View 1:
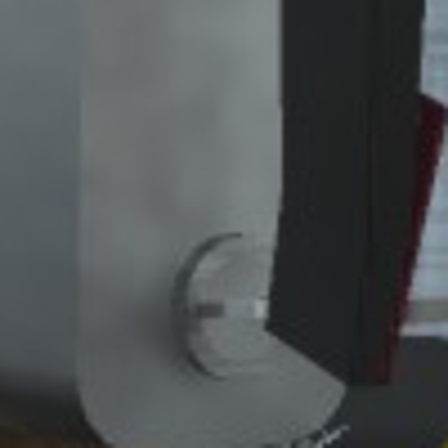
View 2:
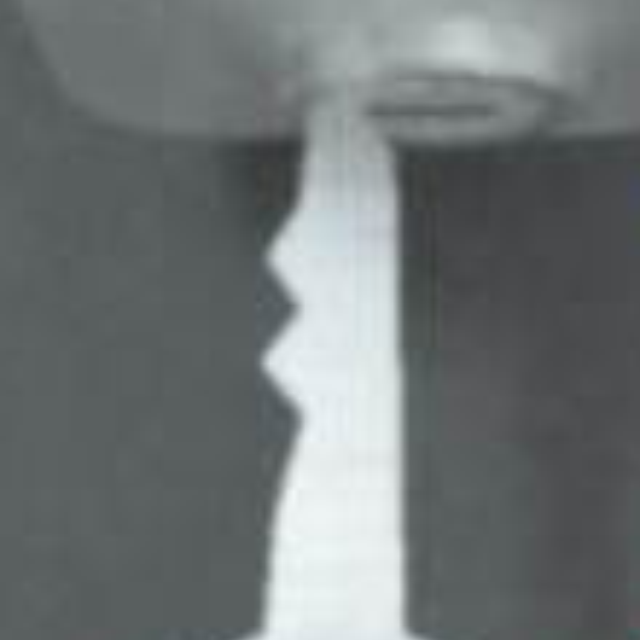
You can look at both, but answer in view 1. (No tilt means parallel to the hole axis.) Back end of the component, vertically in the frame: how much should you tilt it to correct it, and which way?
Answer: 6°, down
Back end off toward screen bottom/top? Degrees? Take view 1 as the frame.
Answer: Toward screen top, 6°
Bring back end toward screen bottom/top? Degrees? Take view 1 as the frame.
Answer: Toward screen bottom, 6°
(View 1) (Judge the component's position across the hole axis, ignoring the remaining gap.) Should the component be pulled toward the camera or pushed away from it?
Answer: pushed
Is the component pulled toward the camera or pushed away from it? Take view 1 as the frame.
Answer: pulled
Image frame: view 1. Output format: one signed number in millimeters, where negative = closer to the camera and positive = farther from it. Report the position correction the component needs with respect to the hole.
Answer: 6.6
